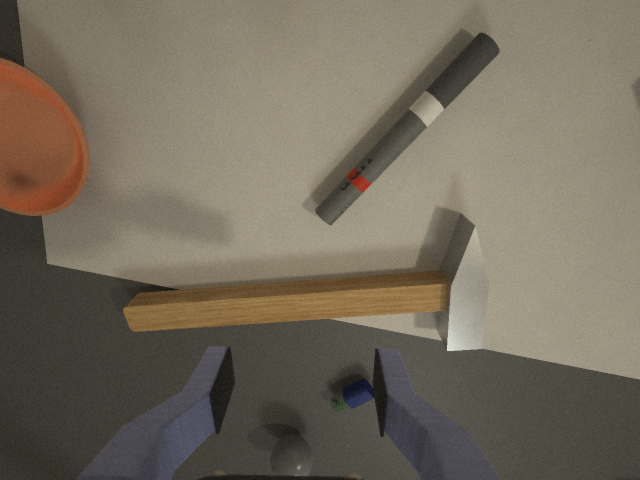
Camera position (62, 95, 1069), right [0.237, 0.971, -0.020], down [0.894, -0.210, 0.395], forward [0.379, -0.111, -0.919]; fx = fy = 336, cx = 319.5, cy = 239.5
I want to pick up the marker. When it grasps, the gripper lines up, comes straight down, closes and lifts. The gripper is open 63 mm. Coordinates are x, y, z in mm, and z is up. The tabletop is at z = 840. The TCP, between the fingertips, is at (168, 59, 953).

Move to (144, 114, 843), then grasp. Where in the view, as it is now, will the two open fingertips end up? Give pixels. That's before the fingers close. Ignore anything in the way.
(336, 211) and (426, 212)

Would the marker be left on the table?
Yes

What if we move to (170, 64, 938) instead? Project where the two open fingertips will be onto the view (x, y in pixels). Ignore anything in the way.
(252, 342) and (380, 344)

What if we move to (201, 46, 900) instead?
(253, 345) and (352, 346)

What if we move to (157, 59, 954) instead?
(224, 347) and (369, 349)

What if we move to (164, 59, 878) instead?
(260, 275) and (357, 276)

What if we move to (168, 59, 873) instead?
(263, 277) and (358, 277)

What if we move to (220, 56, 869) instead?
(283, 334) and (368, 335)

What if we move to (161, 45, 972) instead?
(182, 392) and (342, 394)

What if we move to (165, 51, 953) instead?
(214, 362) and (355, 364)
